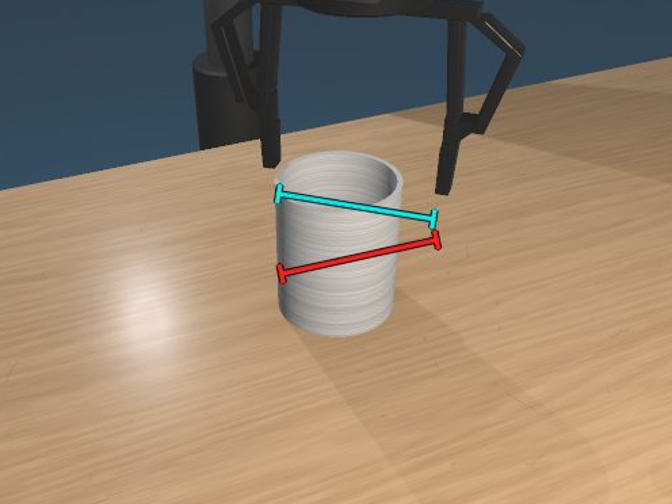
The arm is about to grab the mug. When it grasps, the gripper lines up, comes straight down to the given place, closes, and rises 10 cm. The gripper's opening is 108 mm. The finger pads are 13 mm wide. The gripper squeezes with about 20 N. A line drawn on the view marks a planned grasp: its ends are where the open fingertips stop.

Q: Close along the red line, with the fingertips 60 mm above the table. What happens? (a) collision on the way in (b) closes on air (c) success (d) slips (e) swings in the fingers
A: d
